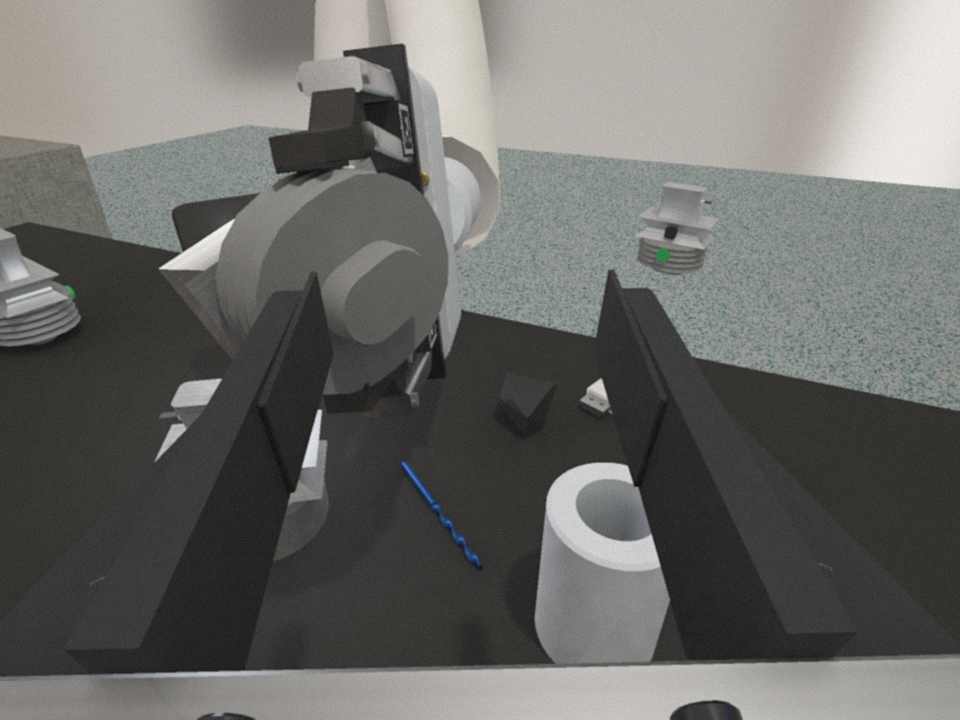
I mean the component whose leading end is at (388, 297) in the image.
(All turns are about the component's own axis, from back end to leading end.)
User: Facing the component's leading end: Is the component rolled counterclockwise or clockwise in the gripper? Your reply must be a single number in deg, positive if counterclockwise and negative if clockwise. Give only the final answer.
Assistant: 23
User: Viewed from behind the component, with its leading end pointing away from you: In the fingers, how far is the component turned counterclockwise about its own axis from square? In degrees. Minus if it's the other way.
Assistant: -23
